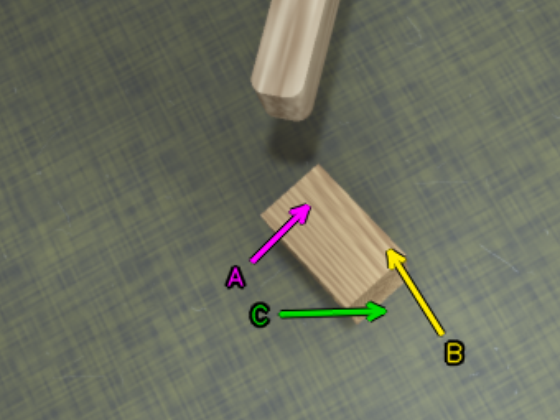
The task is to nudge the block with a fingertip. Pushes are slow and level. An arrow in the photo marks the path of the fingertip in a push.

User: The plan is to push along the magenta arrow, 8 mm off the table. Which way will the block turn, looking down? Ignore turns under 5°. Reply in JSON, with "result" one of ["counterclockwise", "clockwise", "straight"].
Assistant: {"result": "clockwise"}
